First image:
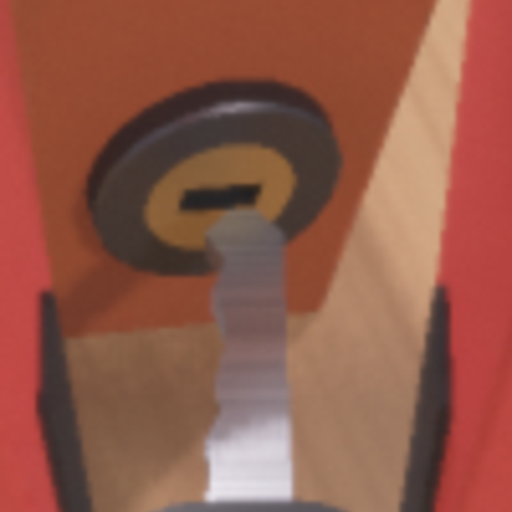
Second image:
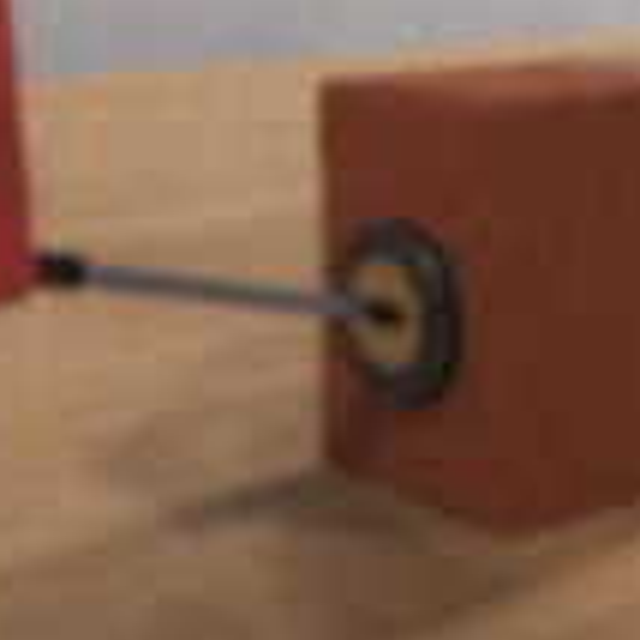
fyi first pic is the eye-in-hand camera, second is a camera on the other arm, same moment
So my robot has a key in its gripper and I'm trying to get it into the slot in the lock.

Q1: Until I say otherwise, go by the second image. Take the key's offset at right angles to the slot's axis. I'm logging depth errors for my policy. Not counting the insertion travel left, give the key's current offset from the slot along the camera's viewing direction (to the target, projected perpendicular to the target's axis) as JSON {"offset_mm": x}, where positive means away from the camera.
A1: {"offset_mm": -1.0}
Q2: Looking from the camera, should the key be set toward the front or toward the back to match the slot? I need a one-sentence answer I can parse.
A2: It should be set toward the back.
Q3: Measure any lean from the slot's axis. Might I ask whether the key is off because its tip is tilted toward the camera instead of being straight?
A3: Yes
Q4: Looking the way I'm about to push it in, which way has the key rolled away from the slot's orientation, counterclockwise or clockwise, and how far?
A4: Counterclockwise, 11°.
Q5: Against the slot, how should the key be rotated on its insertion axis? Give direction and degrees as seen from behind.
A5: Clockwise 11°
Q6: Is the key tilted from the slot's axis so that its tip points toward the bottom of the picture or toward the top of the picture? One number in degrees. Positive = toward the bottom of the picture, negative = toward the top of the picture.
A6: 16
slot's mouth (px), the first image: x=220, y=197
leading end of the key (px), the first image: x=242, y=221
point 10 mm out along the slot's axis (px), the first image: x=253, y=298
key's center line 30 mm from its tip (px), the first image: x=246, y=492
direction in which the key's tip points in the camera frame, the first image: [-0.01, -0.79, 0.61]
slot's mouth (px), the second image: x=385, y=314
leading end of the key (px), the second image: x=365, y=310
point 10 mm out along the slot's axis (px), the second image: x=312, y=328
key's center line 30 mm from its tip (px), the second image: x=100, y=278
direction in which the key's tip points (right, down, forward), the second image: [0.94, 0.16, 0.32]
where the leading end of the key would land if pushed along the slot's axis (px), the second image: x=389, y=306
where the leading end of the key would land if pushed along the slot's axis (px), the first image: x=231, y=187
